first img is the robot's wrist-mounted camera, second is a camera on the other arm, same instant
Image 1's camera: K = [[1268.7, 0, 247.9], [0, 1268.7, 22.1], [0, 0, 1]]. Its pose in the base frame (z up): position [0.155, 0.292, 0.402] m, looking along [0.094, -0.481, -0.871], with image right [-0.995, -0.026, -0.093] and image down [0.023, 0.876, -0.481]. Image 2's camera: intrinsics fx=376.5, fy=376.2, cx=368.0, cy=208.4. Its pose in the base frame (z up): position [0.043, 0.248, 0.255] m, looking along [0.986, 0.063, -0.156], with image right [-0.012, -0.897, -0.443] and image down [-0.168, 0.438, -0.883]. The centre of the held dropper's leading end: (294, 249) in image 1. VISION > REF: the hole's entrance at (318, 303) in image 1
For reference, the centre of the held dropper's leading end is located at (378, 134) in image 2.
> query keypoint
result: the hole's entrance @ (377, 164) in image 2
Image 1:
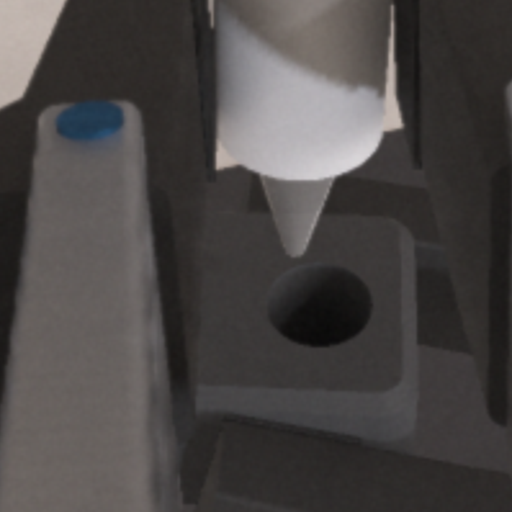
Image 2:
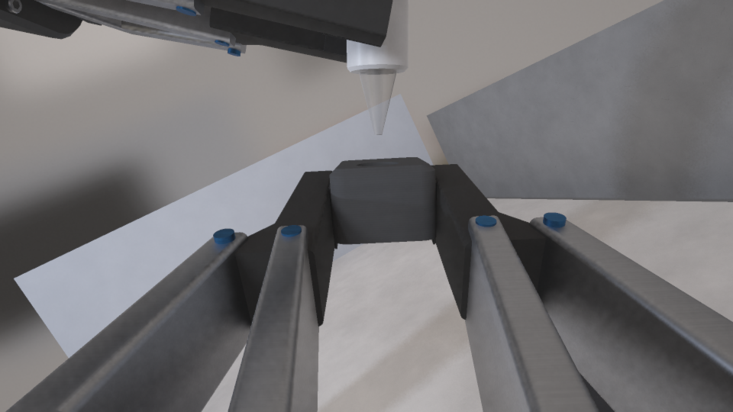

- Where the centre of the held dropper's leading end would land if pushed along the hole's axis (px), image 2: (379, 163)
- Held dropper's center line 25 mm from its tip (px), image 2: (377, 50)
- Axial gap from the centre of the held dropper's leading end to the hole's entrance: 8.9 mm
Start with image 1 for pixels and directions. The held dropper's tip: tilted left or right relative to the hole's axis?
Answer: Left
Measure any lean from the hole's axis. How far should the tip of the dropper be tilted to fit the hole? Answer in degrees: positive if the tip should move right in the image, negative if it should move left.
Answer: +2°
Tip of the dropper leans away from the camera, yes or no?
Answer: No
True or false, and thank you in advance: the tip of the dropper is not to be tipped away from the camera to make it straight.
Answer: False
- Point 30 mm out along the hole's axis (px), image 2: (372, 62)
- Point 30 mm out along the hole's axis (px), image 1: (317, 123)
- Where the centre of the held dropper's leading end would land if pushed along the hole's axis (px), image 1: (295, 298)
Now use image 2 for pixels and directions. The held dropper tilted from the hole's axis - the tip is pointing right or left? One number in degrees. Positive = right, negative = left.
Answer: -2
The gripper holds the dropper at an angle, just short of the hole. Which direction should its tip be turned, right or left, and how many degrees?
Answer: Right, 2 degrees
